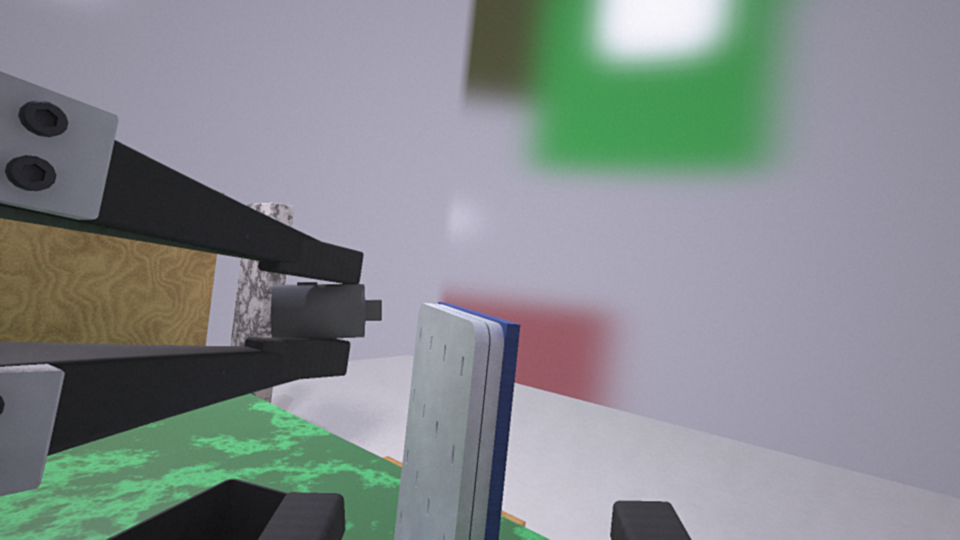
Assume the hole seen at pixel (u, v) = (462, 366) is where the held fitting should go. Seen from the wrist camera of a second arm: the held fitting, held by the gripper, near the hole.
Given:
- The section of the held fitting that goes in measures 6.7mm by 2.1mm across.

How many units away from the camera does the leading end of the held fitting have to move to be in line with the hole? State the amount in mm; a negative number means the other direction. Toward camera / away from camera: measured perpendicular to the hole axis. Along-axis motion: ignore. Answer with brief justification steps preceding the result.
Leading end at (381, 310), hole at (462, 366)
Gap along the axis ≈ 30.2 mm
Pushed straight in, it lands at (471, 316)
Its miss has a component of 5.9 px closer to the camera
Scale that way ≈ 0.9 px/mm
Offset = 5.9 / 0.9 = 6.6 mm
So: 6.6

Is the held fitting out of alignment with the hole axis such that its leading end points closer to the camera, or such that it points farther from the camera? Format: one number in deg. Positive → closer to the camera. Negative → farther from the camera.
2

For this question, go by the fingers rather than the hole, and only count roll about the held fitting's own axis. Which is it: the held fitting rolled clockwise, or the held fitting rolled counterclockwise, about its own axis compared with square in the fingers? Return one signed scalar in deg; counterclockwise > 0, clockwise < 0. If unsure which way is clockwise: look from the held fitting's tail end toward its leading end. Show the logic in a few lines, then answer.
Across its leading end, its midline runs from (381, 299) to (381, 320)
Square in the fingers, that would run from (381, 299) to (381, 320)
So it's rolled about 0°
So: 0

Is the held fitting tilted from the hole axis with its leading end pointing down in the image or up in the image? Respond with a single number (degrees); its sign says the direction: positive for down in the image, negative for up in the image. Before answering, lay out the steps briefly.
Leading end at (381, 310)
30 mm back along its center line: (279, 312)
If it were straight, that would be at (279, 302)
The difference has a component of 10.3 px down in the image
At about 3.38 px/mm, that's 10.3 / 3.38 = 3.0 mm
Its tail end leans asin(3.0 / 30) = 6° that way, so its leading end points up in the image
So: -6

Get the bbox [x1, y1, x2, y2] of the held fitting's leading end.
[381, 299, 382, 320]

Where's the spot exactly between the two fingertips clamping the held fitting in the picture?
(346, 311)

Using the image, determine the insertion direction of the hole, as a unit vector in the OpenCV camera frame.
[0.94, 0.11, 0.33]

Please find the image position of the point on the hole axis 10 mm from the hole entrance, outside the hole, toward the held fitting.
(434, 365)

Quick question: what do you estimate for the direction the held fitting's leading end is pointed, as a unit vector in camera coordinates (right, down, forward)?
[0.95, 0.00, 0.31]
